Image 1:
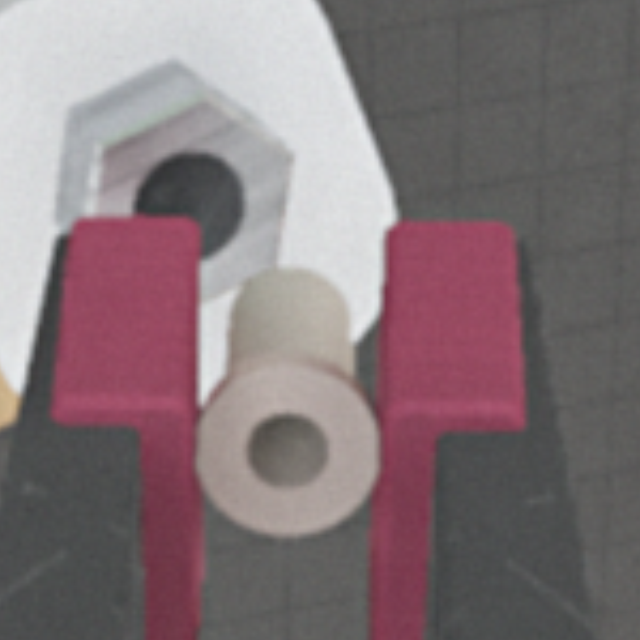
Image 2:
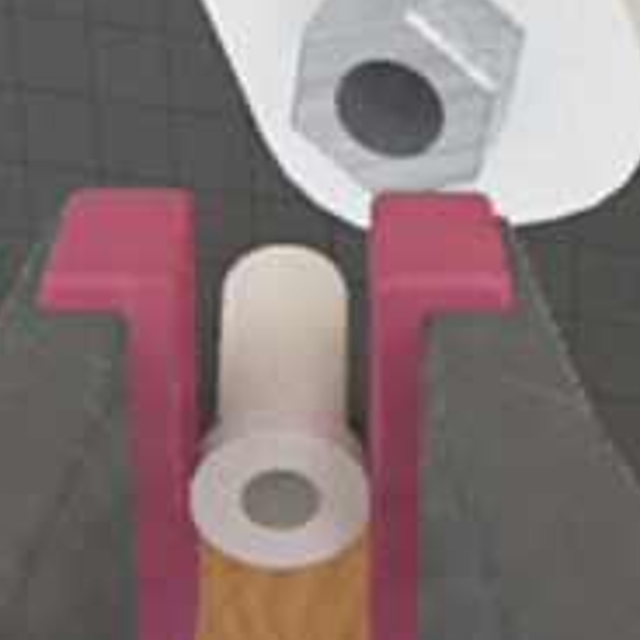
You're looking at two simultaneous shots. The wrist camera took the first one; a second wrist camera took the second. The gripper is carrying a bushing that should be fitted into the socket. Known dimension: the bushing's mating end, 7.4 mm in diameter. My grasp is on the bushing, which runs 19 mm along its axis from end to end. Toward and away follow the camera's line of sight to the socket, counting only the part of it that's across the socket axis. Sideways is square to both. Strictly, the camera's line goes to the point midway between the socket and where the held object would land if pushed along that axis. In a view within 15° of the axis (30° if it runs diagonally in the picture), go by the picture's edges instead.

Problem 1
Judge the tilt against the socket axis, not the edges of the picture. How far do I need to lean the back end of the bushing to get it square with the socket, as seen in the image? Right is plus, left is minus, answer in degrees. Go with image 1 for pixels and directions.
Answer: 18°
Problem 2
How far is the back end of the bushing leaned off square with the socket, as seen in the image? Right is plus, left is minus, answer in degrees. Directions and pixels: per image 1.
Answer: -18°
